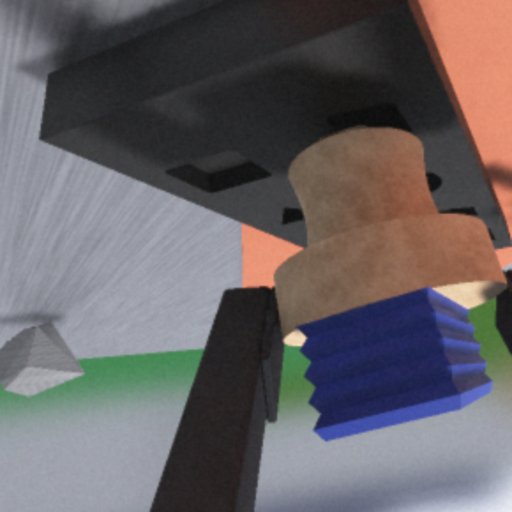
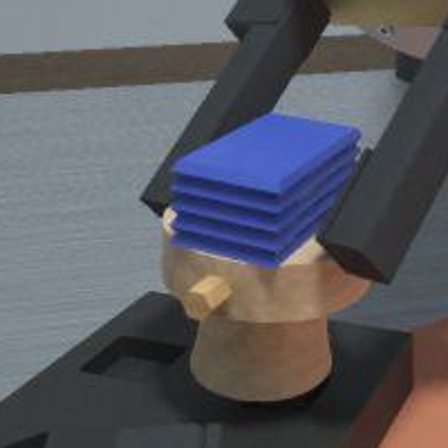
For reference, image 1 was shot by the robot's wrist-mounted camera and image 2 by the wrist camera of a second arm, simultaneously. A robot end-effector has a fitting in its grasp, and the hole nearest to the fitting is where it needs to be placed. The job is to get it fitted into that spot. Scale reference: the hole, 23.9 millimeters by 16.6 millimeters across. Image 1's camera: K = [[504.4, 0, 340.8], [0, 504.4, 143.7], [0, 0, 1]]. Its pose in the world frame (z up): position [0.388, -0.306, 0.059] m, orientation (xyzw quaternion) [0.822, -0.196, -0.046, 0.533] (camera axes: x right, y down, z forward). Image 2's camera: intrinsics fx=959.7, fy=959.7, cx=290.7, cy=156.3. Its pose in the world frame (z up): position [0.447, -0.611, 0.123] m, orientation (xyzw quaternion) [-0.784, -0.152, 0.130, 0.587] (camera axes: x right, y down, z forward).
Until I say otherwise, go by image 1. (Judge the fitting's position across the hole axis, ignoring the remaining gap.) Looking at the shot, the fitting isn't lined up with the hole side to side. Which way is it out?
Left
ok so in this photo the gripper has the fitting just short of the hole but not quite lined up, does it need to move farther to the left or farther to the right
farther to the right
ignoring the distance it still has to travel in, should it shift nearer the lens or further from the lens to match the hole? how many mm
nearer the lens, 3.9 mm
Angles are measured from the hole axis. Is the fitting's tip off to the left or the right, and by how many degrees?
The left, 5°
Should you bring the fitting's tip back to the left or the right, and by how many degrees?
The right, 5°
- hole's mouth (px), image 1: (372, 127)
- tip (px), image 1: (351, 143)
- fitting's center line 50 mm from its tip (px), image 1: (404, 347)
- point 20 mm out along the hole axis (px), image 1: (386, 203)
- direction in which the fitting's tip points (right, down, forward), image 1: [-0.22, -0.86, 0.46]
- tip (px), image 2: (260, 382)
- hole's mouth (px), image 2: (289, 388)
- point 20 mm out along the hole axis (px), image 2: (286, 314)
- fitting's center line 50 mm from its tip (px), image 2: (271, 193)
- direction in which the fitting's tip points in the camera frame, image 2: [-0.06, 0.95, 0.31]
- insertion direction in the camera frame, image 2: [0.03, 0.96, 0.28]
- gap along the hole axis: 1.5 mm
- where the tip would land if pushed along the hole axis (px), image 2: (260, 387)
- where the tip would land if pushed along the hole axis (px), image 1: (350, 138)
